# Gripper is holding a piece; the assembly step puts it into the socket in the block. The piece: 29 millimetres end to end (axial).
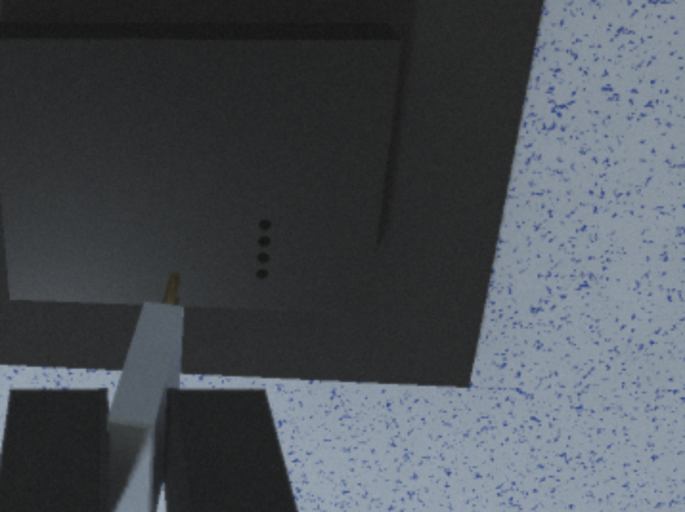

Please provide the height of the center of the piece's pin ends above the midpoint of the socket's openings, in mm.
44.6

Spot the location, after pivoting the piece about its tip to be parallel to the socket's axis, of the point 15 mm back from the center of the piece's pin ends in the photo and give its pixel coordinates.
(170, 391)

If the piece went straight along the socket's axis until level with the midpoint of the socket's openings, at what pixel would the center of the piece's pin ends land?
(180, 161)

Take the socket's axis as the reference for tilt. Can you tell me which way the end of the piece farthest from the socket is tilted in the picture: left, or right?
Left

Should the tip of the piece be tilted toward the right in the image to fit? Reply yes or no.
no

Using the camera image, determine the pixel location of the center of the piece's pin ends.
(174, 311)

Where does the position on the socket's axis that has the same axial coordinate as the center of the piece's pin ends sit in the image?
(287, 424)

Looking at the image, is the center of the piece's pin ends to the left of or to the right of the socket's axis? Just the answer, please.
left

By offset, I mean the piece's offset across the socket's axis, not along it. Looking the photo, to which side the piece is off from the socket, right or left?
Left

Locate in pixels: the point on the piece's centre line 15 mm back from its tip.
(153, 389)

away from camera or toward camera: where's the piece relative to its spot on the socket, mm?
toward camera, 18.8 mm

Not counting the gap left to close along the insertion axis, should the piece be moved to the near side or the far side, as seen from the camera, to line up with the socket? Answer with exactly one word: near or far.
far

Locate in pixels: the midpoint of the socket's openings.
(263, 250)
